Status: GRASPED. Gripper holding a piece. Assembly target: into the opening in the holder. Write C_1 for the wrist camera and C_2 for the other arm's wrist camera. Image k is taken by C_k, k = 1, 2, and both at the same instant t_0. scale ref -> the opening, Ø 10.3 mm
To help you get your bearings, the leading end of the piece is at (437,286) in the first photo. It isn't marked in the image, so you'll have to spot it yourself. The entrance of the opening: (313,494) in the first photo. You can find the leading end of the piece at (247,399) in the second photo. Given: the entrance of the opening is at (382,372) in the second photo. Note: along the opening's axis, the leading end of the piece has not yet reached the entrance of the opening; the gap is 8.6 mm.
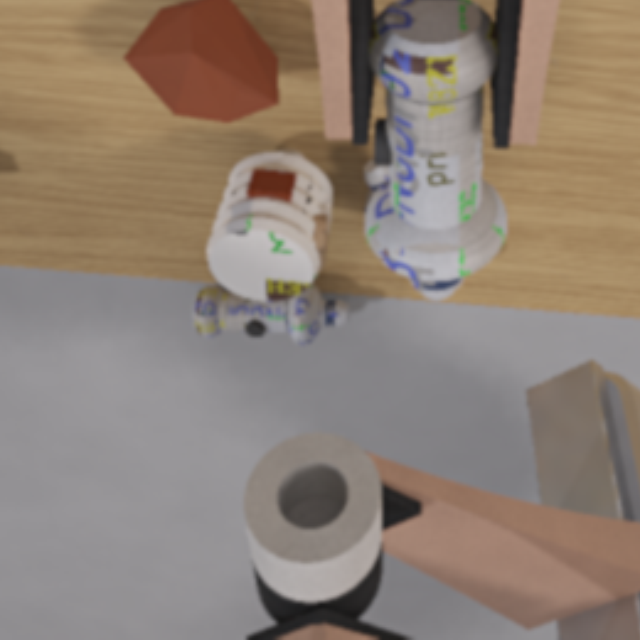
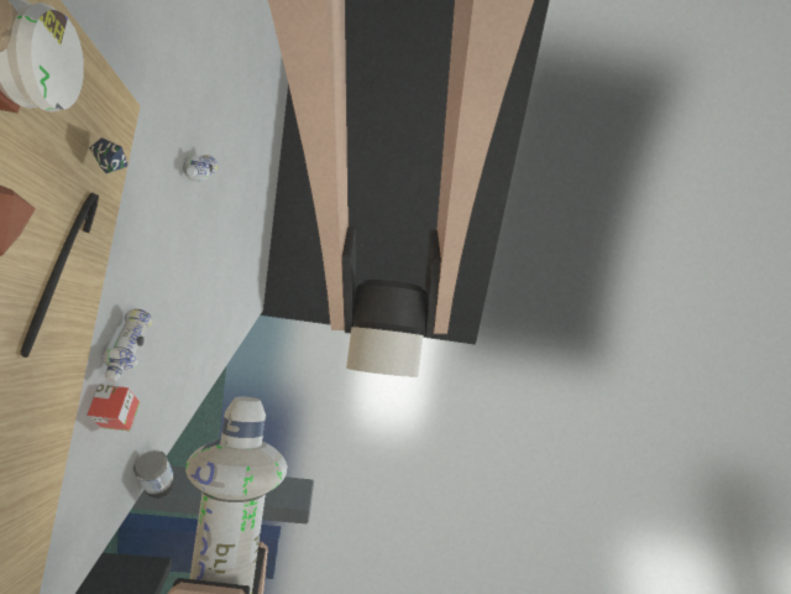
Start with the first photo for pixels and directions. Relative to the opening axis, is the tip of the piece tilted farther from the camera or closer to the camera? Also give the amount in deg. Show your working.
Tip at (437,286)
50 mm back along its center line: (433,39)
If it were straight, that would be at (446,40)
The difference has a component of 1.0 px farther from the camera
At about 4.43 px/mm, that's 1.0 / 4.43 = 0.2 mm
Its tail end leans asin(0.2 / 50) = 0° that way
=> 0°
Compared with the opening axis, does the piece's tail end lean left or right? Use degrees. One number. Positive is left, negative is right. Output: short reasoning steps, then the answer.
Tip at (437,286)
50 mm back along its center line: (433,39)
If it were straight, that would be at (446,40)
The difference has a component of 13.2 px left
At about 7.45 px/mm, that's 13.2 / 7.45 = 1.8 mm
Its tail end leans asin(1.8 / 50) = 2° that way, so its tip points right
=> 2
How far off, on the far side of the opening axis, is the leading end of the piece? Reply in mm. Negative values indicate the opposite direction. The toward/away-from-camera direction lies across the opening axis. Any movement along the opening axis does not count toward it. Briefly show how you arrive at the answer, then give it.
The first photo: tip at (437,286), opening at (313,494)
The second photo: tip at (247,399), opening at (382,372)
Let g be the gap along the axis, d the offset away from the first photo's camera, and s the offset to the right in the first photo
s ≈ 19.4 mm
In the first photo it looks 28.0 mm out along the axis: 0.49 g + 0.86 d - 0.11 s = 28.0
In the second photo it looks 9.7 mm out along the axis: 1.0 g + 0.06 s = 9.7
Solving: g = 8.5 mm, d = 30.2 mm
=> 30.2
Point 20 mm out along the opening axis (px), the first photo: (305,413)
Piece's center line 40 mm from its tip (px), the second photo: (222,577)
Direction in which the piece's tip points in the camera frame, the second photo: [0.12, -0.99, 0.06]
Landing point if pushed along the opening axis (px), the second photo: (252,361)
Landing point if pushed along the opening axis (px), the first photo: (435,319)
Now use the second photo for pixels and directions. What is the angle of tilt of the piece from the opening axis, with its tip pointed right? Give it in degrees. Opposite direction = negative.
0
